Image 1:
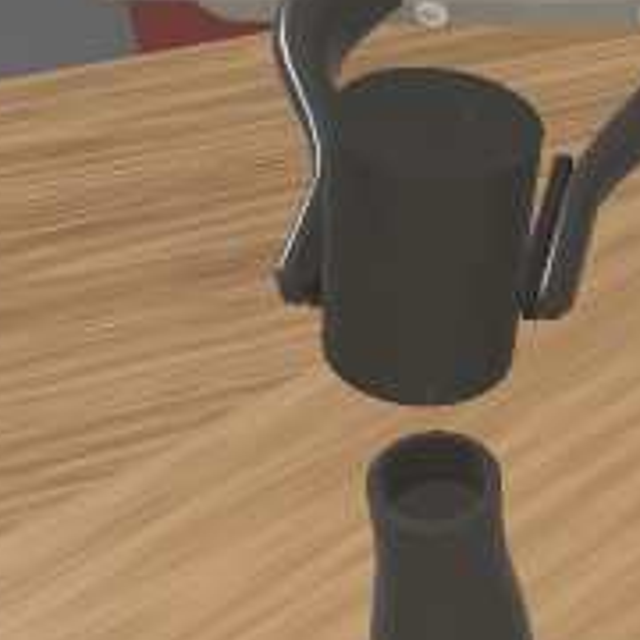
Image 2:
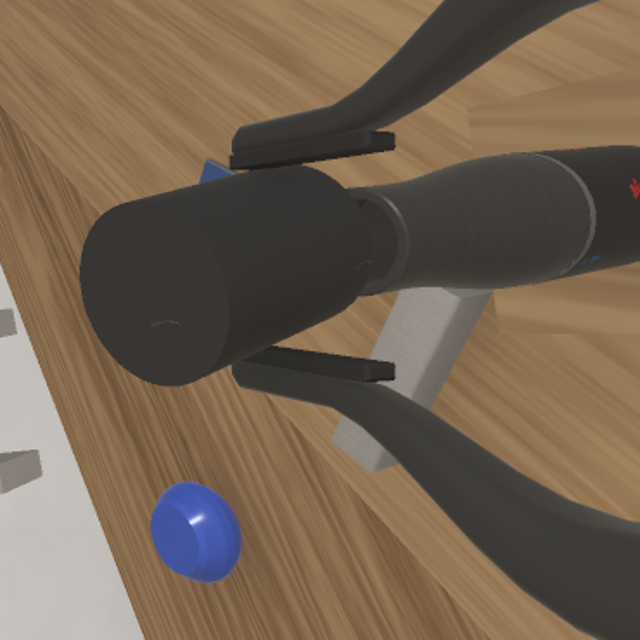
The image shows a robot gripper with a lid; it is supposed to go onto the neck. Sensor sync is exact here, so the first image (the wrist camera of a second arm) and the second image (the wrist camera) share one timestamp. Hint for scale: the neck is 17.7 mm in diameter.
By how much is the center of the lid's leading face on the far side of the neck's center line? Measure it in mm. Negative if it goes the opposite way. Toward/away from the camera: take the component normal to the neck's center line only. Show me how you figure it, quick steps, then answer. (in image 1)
Image 1: leading end at (418,345), neck at (433,478)
Image 2: leading end at (291,243), neck at (355,242)
Let g be the gap along the axis, d the offset away from image 1's camera, and s the offset to the right in image 1
s ≈ 0.0 mm
In image 1 it looks 16.3 mm out along the axis: 0.66 g + 0.75 d = 16.3
In image 2 it looks 8.1 mm out along the axis: 0.6 g - 0.78 d - 0.19 s = 8.1
Solving: g = 19.5 mm, d = 4.6 mm
Final answer: 4.6
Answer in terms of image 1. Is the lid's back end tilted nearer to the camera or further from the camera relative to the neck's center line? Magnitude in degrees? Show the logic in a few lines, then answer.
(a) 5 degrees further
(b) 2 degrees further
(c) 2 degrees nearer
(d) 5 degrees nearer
If it were straight, the lid would be seen about 47° from end-on
It's seen about 52° from end-on
Its back end leans 52 - 47 = 5° further from the camera, so its leading end points nearer to the camera
Final answer: a
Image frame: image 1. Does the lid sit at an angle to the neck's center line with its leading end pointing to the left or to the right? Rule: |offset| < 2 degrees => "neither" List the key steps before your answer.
Leading end at (418,345)
30 mm back along its center line: (435,129)
If it were straight, that would be at (395,143)
The difference has a component of 41.7 px to the right
At about 9.29 px/mm, that's 41.7 / 9.29 = 4.5 mm
Its back end leans asin(4.5 / 30) = 9° that way, so its leading end points to the left
Final answer: Left
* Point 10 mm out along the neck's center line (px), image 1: (427,425)
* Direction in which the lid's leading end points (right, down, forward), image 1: [-0.13, 0.73, 0.67]
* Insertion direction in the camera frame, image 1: [0.00, 0.66, 0.75]
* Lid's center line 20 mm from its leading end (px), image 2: (204,274)
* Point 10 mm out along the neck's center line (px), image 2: (312,248)
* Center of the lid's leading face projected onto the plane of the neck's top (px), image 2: (378,231)
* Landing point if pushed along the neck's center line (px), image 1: (430,453)
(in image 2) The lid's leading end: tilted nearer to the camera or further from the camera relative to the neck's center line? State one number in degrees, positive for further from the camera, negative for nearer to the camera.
7
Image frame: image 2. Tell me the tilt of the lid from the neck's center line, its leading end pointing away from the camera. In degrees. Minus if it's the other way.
7
